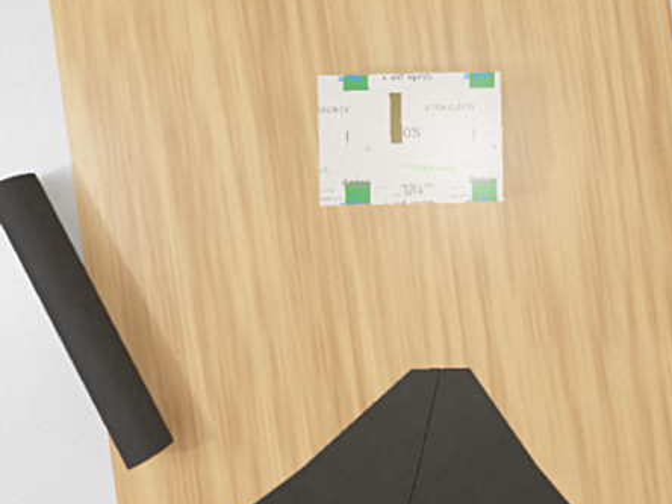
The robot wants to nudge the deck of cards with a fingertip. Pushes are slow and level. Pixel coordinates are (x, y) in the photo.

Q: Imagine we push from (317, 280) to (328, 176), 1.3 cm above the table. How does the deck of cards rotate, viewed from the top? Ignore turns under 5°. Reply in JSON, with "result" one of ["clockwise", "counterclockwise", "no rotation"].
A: {"result": "clockwise"}
